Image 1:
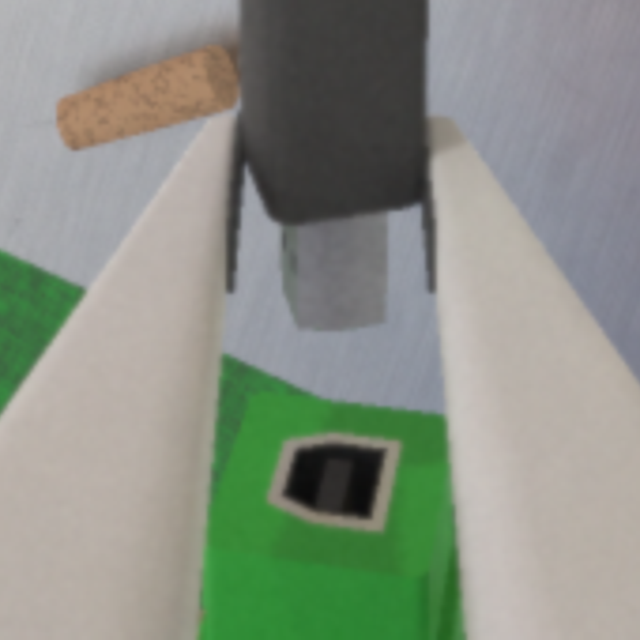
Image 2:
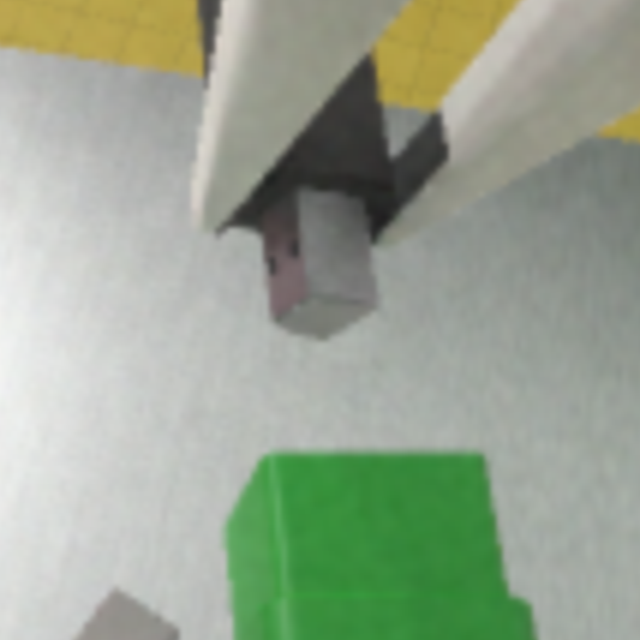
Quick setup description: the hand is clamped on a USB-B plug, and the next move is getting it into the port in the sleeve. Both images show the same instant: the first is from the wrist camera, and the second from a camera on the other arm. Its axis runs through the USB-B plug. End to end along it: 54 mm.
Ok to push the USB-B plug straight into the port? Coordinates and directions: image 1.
Not yet. Roll the USB-B plug 26° clockwise, as seen from its back end. Then guide it straight in.
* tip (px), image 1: [331, 303]
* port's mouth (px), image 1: [333, 478]
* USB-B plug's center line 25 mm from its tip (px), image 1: [331, 35]
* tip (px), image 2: [321, 319]
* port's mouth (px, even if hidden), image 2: [347, 493]
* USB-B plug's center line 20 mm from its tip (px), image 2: [297, 139]
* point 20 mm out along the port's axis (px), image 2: [321, 295]
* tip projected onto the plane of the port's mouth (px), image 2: [344, 494]
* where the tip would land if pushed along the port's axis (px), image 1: [331, 476]

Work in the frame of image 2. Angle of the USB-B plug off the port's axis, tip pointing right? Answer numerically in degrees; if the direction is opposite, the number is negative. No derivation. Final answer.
0
